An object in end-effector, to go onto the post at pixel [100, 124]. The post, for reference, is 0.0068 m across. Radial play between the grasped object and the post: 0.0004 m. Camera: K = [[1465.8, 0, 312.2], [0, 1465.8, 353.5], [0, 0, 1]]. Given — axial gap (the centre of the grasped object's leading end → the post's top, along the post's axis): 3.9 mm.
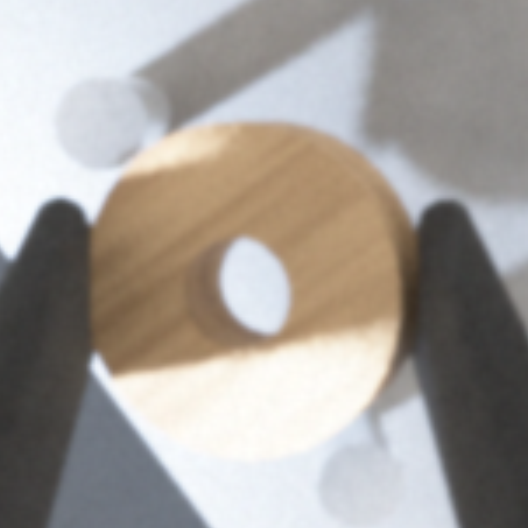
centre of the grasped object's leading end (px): (271, 281)
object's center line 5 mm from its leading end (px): (247, 289)
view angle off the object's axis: 20 deg
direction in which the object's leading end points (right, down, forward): [0.30, -0.16, 0.94]
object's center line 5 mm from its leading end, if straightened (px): (271, 290)

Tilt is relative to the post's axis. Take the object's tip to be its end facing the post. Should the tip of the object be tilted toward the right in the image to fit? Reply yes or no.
no

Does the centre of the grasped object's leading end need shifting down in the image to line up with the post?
no

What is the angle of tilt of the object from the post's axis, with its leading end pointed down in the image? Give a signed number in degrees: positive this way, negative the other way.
1
